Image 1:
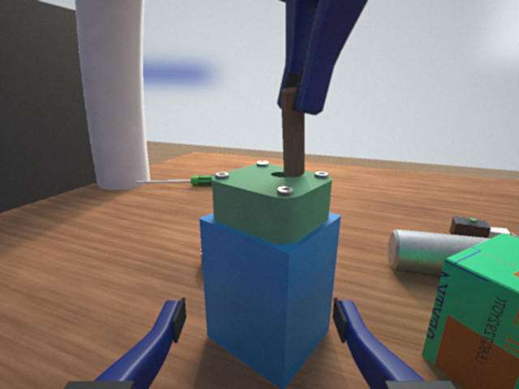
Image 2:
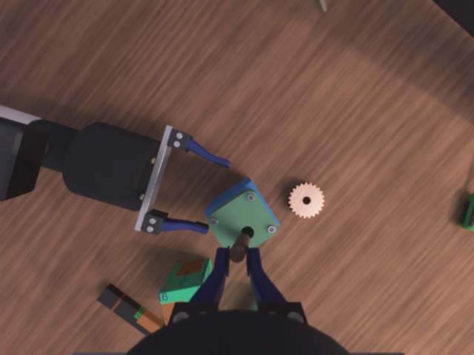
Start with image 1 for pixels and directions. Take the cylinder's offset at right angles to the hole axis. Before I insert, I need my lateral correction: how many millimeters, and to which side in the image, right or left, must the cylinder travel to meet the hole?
6 mm, left

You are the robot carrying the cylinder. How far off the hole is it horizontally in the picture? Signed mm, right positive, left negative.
+6 mm

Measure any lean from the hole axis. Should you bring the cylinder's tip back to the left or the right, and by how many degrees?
The left, 4°

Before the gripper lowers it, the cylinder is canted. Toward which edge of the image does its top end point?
Left

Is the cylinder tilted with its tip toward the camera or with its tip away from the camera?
It's tilted 11° with its tip away from the camera.
